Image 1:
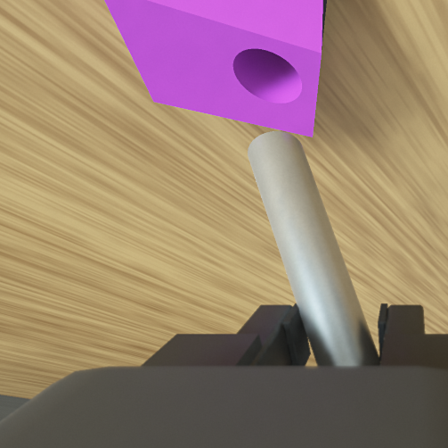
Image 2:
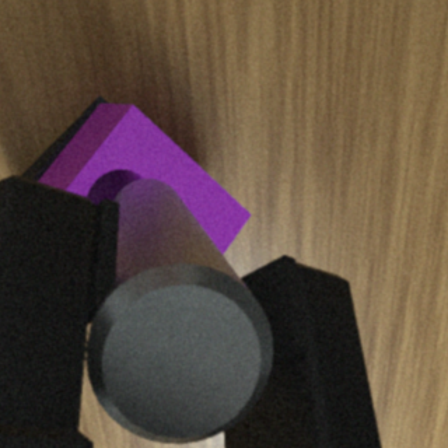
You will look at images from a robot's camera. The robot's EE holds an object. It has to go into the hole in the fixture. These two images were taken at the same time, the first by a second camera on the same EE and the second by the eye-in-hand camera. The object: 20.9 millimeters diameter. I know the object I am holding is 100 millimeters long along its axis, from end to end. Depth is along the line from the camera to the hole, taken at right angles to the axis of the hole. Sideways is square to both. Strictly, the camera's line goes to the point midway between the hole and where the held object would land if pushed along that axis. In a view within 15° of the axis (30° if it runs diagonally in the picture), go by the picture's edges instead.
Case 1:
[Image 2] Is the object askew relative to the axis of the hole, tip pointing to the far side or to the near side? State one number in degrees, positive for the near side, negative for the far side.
-20.0
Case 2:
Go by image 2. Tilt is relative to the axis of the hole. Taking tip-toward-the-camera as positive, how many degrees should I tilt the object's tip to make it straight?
20.0 degrees
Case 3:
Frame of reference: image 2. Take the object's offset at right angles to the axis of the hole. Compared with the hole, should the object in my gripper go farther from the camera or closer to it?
It should go farther from the camera.
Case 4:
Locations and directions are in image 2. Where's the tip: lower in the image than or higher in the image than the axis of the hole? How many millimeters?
1.6 mm higher
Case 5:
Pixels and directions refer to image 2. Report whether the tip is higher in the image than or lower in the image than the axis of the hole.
higher
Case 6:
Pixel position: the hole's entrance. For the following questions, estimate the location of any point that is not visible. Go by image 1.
(268, 78)
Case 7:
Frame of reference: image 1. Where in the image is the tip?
(275, 149)
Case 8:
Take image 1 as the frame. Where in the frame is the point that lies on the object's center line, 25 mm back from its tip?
(294, 204)
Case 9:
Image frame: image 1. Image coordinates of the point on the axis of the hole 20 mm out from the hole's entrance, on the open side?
(266, 126)
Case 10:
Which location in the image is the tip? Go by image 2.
(147, 213)
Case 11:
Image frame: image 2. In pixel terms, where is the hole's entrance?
(120, 204)
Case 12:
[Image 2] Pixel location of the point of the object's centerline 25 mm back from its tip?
(151, 229)
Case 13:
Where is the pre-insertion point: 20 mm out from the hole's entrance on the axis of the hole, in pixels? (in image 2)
(142, 216)
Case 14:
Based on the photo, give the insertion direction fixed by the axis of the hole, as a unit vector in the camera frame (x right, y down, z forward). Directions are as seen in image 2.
[-0.43, -0.14, 0.89]
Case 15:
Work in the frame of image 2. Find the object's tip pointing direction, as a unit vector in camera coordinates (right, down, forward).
[-0.07, -0.10, 0.99]
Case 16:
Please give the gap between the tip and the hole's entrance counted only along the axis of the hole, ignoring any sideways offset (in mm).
28.1
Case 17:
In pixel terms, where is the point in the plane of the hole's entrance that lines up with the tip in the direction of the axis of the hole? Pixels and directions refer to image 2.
(115, 197)
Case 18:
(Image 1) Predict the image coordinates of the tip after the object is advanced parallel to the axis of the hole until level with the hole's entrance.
(277, 82)
